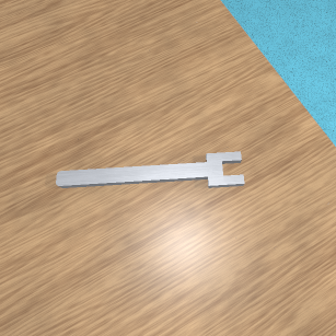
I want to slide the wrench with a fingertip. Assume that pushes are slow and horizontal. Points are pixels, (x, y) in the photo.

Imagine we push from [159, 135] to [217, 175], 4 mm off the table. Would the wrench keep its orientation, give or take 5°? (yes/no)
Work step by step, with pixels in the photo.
In the photo, it goes mostly right.
The center of mass is at [159, 173].
The push's line passes above the center of mass.
Pushing right, above the center of mass, turns it clockwise.
Answer: no
